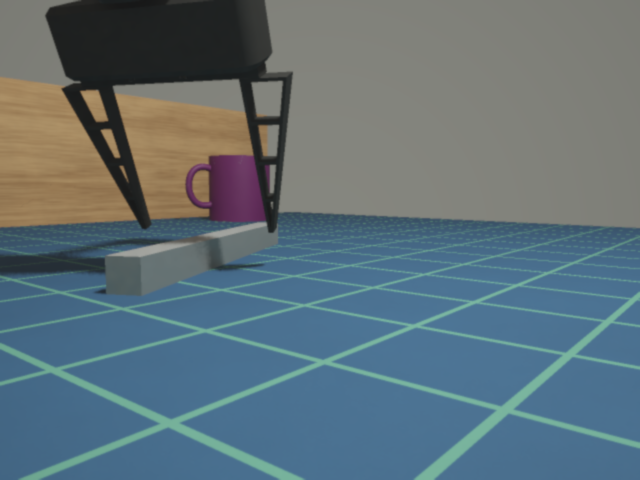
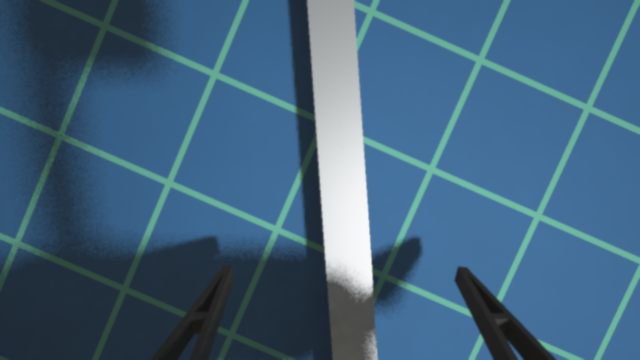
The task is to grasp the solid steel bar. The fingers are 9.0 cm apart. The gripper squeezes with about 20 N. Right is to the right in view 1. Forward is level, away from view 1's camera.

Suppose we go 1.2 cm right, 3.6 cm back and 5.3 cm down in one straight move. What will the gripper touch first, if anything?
The table
